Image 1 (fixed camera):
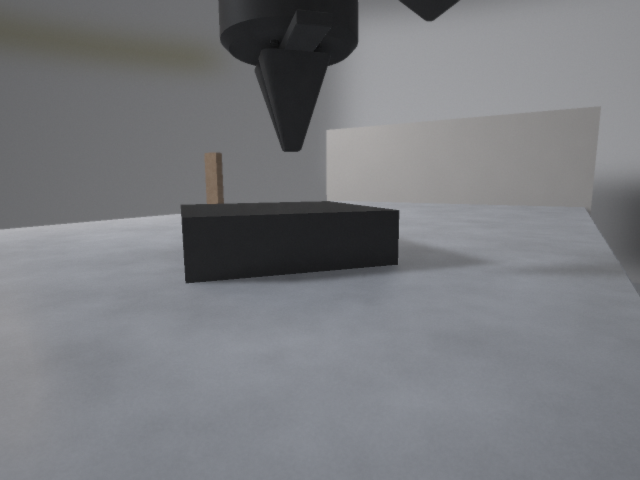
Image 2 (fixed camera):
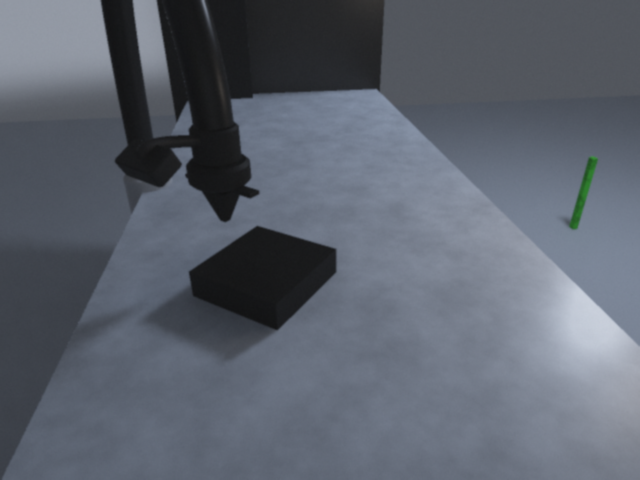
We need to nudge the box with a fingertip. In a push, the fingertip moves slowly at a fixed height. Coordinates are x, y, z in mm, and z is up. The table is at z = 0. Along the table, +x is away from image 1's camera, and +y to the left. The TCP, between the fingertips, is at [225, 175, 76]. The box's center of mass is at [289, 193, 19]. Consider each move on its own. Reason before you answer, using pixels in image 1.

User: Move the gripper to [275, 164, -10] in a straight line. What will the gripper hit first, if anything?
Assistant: Path of the gripper's tip: [291, 151] to [312, 271]
Height above the table: 76 mm to -10 mm
After 45 mm, a finger hits the box at [296, 211].
Answer: The box

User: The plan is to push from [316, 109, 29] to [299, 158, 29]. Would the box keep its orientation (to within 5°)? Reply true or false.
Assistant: Center of mass: [276, 231]
Path: [377, 215] to [320, 217]
Looking along the push, its line passes 3 mm left of the center of mass.
That leaves almost no lever to turn it.
Answer: true
